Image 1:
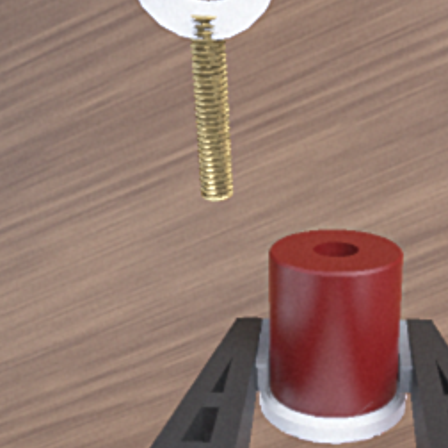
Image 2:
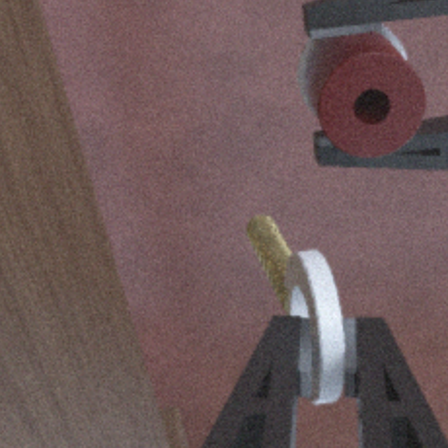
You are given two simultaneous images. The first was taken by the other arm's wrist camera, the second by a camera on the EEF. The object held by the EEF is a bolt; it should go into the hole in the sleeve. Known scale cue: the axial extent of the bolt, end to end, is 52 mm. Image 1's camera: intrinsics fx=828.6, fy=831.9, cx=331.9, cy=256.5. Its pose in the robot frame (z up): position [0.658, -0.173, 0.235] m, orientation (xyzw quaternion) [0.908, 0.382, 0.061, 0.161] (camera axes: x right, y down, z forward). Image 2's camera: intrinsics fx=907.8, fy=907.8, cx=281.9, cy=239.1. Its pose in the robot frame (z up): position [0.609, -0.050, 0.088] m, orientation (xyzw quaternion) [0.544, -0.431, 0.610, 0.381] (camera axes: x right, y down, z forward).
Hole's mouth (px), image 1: (336, 249)
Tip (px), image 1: (217, 194)
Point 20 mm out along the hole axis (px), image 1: (338, 119)
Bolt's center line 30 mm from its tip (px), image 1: (206, 26)
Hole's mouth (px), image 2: (372, 106)
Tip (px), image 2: (260, 228)
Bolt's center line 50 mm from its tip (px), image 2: (329, 358)
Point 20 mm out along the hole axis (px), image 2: (391, 140)
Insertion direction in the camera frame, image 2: [-0.08, -0.42, 0.91]
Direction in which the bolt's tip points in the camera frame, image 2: [-0.23, -0.40, 0.89]
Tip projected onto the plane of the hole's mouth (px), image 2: (259, 224)
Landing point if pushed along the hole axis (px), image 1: (217, 203)

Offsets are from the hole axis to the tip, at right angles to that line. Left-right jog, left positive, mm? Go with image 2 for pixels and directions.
-28 mm

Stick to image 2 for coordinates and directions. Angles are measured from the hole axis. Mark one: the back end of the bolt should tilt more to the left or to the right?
left

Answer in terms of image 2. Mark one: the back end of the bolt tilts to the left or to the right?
right

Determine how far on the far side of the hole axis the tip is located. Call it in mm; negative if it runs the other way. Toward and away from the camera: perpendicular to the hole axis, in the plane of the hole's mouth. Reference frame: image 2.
16

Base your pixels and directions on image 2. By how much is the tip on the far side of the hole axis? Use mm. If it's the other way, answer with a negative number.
16
